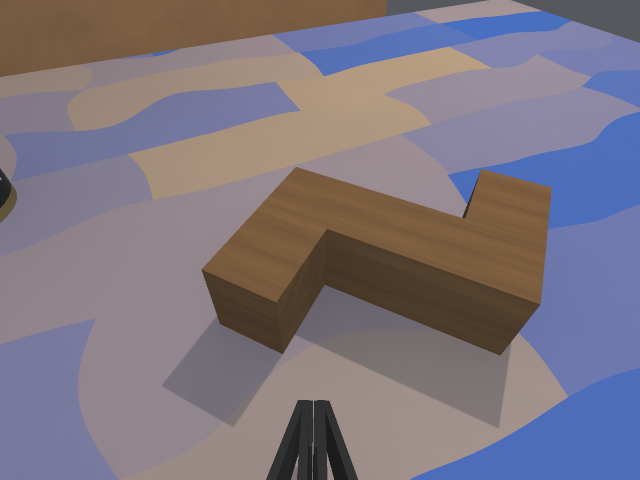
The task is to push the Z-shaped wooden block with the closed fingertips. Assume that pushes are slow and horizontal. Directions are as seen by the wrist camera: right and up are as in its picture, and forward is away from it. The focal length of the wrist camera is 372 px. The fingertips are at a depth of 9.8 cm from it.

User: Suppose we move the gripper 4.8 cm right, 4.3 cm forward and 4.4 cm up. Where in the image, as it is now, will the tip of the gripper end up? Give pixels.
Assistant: [441, 246]

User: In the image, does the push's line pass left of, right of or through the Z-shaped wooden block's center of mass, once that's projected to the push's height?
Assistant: Right of it

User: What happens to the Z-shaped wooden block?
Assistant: It slides, and turns counterclockwise by about 25° (seen from above).
